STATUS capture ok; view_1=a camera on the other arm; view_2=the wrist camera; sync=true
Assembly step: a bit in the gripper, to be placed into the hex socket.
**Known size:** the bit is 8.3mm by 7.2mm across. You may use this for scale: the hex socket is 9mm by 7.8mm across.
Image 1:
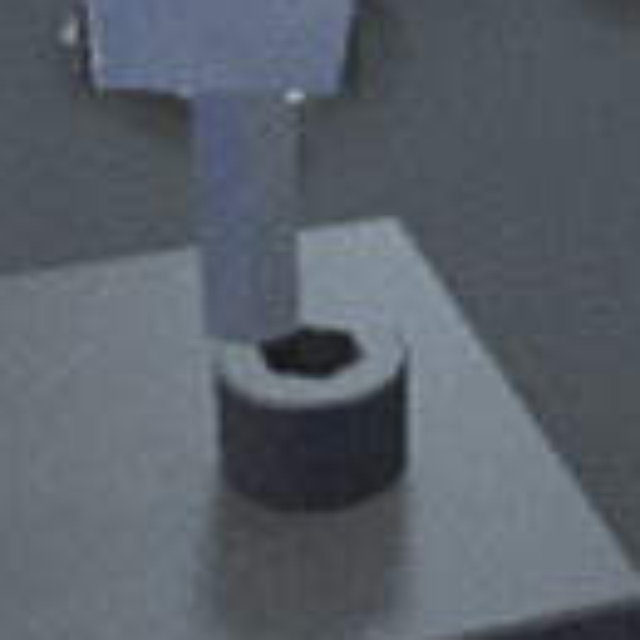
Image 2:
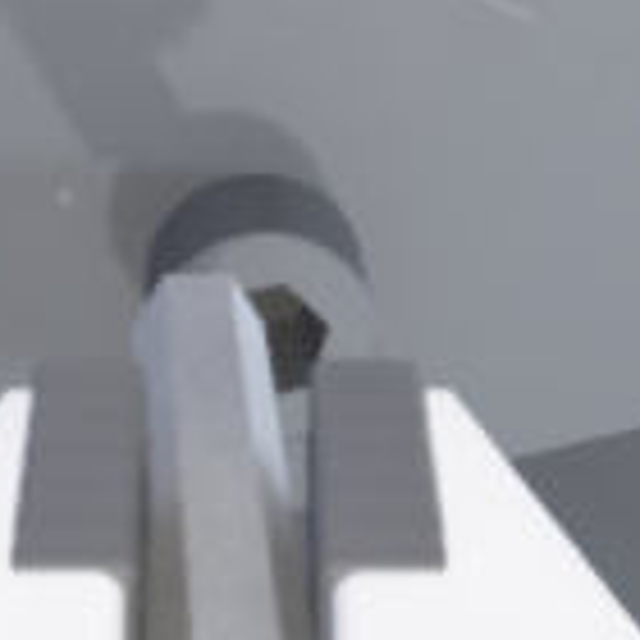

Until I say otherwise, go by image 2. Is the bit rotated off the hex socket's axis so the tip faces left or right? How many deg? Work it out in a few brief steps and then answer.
Tip at (197, 322)
30 mm back along its center line: (225, 599)
If it were straight, that would be at (222, 600)
The difference has a component of 3.2 px right
At about 19.51 px/mm, that's 3.2 / 19.51 = 0.2 mm
Its tail end leans asin(0.2 / 30) = 0° that way
Answer: 0°

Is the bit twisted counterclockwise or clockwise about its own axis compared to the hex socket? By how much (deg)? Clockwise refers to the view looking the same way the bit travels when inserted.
Clockwise, 13°

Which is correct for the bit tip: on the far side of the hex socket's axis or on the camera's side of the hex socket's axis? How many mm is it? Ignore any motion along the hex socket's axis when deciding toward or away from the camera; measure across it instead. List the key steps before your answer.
Image 2: tip at (197, 322), hex socket at (264, 343)
Image 1: tip at (252, 323), hex socket at (311, 352)
Let g be the gap along the axis, d the offset away from image 2's camera, and s the offset to the right in image 2
s ≈ -4.2 mm
In image 2 it looks -1.9 mm out along the axis: 0.47 g + 0.88 d + 0.02 s = -1.9
In image 1 it looks 2.3 mm out along the axis: 0.86 g + 0.07 d + 0.51 s = 2.3
Solving: g = 5.6 mm, d = -5.0 mm
Answer: Camera's side, 5.0 mm
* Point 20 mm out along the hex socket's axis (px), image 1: (304, 123)
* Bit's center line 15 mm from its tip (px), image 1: (244, 144)
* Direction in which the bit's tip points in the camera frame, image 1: [-0.02, 0.89, 0.45]
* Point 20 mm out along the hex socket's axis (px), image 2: (289, 508)
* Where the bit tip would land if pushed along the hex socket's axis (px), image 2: (193, 282)
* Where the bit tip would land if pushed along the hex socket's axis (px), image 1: (254, 386)

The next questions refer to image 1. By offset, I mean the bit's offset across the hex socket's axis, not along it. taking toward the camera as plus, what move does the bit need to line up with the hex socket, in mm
-4.8 mm
